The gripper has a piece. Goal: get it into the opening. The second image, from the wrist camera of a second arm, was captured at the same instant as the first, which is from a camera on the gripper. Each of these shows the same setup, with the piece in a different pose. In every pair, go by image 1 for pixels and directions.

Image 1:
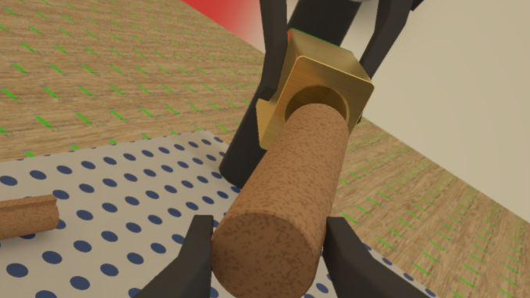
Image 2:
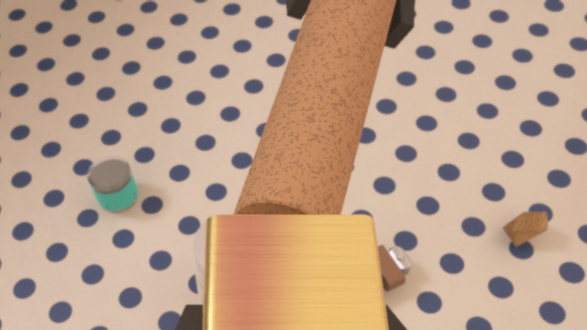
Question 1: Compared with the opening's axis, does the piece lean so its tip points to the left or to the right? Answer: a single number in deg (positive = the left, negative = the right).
-11
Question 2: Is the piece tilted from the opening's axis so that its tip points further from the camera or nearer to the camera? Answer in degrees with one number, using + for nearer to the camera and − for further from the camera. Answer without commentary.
-12
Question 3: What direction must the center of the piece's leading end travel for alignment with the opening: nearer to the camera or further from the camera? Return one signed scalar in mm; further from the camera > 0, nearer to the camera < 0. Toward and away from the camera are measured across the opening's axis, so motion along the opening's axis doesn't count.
-2.4
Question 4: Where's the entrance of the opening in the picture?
[315, 116]

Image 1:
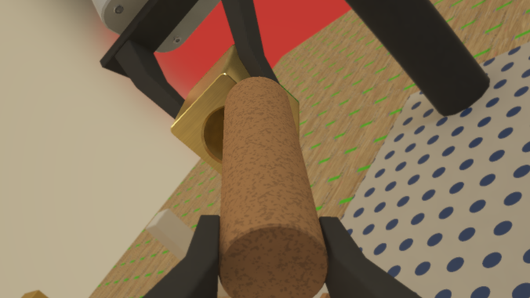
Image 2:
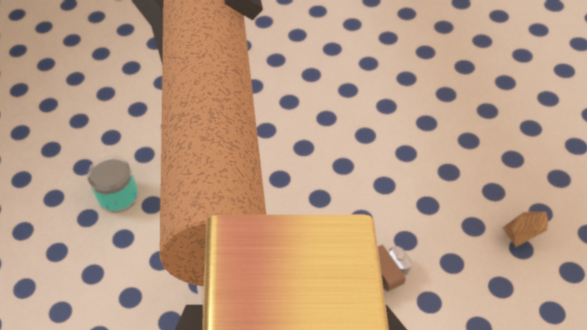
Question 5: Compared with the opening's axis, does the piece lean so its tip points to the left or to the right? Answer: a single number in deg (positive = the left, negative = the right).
6
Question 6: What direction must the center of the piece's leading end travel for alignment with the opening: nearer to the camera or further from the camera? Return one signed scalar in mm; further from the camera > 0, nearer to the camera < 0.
15.2
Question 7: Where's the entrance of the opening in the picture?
[234, 136]
